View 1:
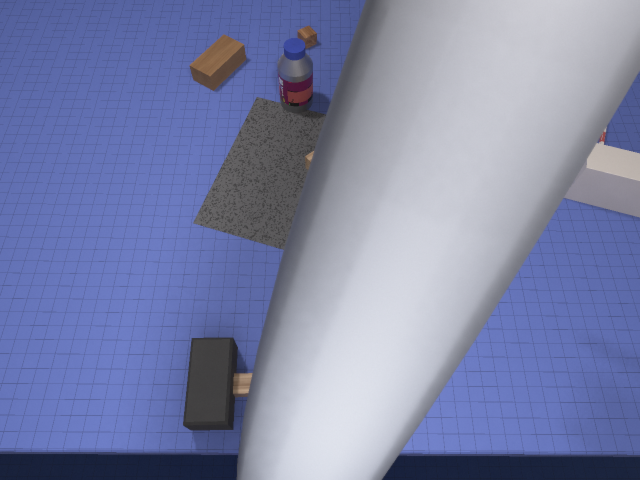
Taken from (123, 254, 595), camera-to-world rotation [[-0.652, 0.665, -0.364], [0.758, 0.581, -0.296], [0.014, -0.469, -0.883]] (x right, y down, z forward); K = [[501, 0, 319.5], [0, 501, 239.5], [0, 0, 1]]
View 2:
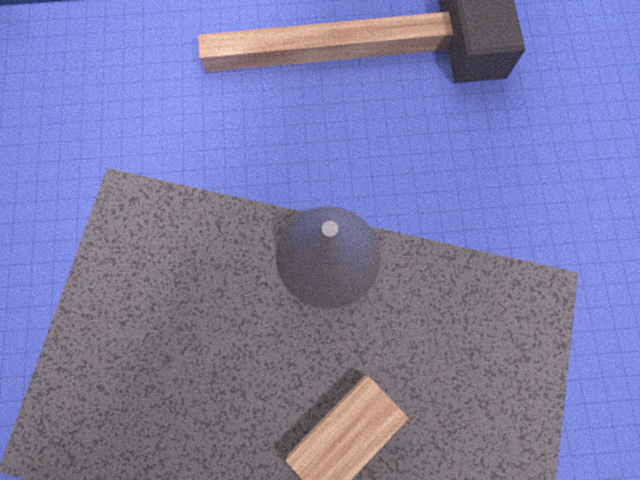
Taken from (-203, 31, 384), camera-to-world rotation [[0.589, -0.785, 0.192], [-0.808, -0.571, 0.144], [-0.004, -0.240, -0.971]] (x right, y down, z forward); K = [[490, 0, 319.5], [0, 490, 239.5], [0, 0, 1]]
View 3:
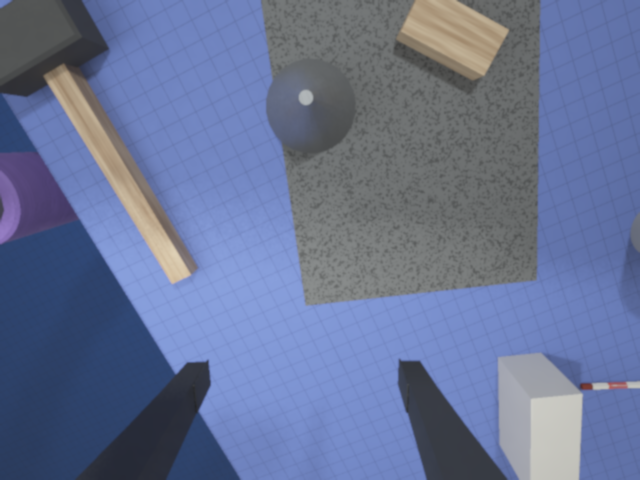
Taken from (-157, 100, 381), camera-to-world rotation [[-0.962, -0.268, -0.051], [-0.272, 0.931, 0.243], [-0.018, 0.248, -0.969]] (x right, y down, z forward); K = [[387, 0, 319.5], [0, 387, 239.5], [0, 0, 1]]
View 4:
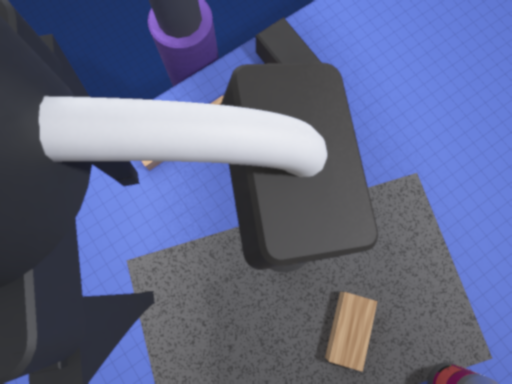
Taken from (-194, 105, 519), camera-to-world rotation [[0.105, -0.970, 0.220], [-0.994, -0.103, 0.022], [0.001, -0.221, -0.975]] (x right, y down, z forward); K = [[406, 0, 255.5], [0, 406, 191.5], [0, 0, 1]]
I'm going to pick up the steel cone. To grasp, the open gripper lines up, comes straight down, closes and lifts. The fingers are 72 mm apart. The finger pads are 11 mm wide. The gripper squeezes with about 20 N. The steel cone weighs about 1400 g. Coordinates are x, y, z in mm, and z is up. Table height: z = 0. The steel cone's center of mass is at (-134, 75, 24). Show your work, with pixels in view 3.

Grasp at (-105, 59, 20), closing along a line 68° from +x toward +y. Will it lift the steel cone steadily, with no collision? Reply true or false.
Open fingertips: (259, 112) and (307, 41)
Their height above the table: 20 mm
Way in: clear.
The fingers overlap it by 14 mm from their tips.
They meet a corner or a slope.
That's too steep for friction to hold.
Answer: false
